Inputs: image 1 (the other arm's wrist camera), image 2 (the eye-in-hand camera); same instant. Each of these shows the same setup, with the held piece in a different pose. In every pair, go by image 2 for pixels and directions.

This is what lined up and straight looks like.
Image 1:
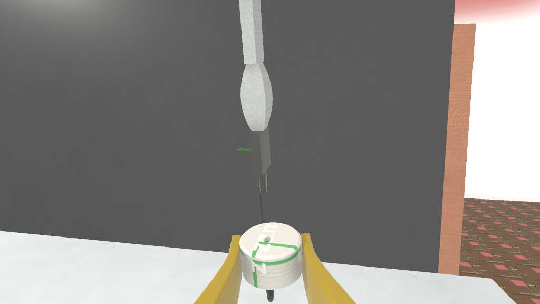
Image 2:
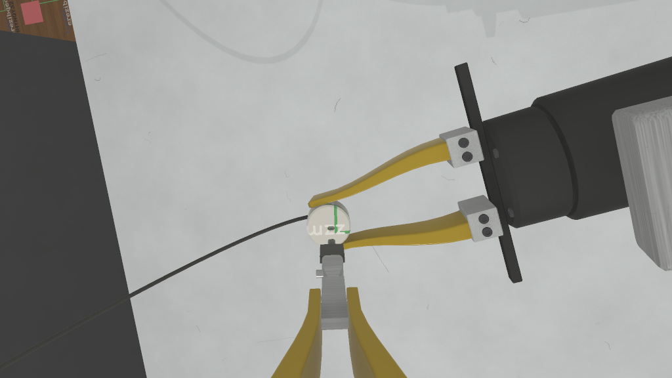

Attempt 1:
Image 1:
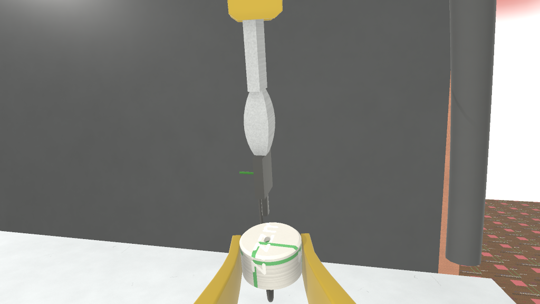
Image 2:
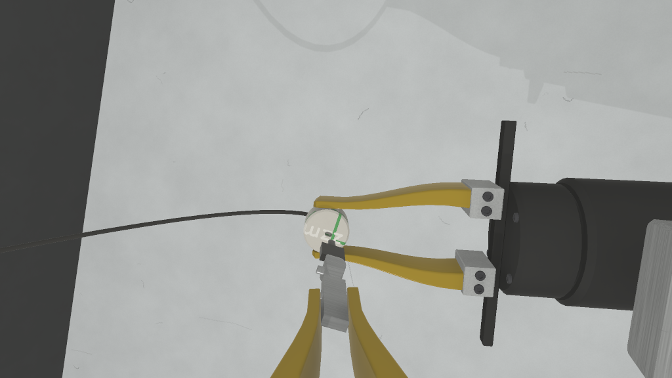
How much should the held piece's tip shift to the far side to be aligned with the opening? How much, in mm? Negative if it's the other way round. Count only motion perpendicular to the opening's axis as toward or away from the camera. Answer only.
0.1

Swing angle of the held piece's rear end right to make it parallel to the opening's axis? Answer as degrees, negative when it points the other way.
0

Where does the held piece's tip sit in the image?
[331, 242]

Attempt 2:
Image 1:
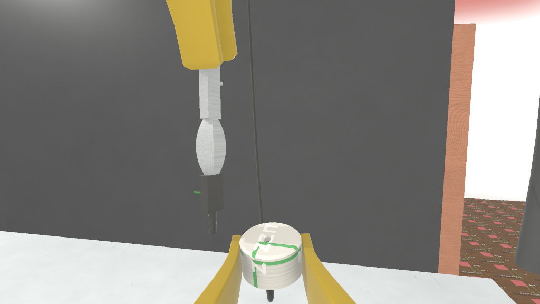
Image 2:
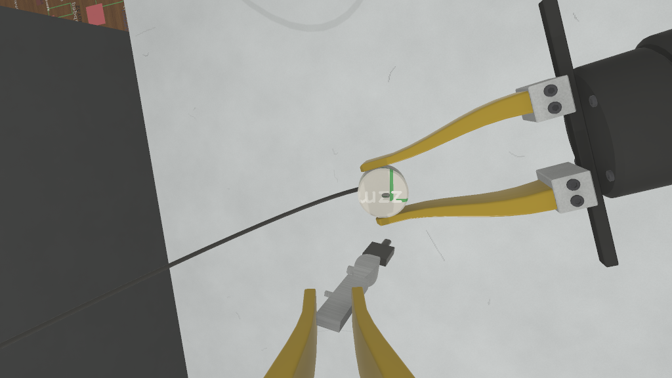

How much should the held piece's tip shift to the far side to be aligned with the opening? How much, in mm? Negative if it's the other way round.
-25.1

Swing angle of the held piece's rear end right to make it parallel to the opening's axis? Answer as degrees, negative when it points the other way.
17

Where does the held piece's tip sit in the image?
[387, 241]

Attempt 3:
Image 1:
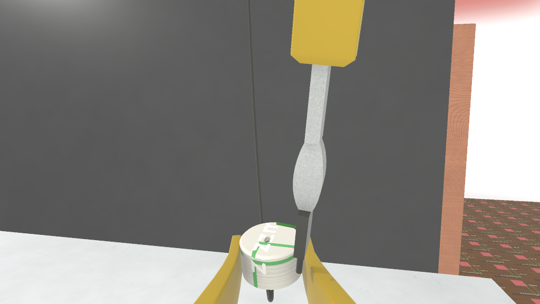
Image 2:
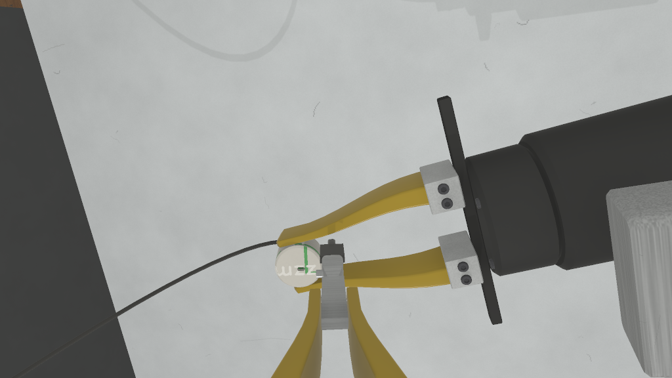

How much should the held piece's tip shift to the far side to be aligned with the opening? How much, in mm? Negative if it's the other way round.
18.6

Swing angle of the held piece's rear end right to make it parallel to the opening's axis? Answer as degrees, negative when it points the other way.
1

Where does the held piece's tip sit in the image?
[331, 241]

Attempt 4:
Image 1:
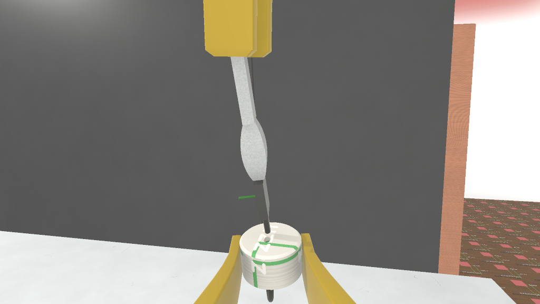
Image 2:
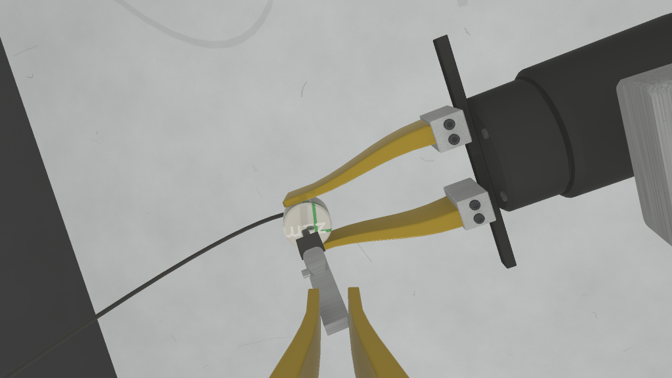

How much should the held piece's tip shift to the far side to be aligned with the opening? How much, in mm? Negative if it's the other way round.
-0.4

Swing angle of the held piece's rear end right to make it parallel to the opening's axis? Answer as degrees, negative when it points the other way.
-5

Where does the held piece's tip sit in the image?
[305, 231]
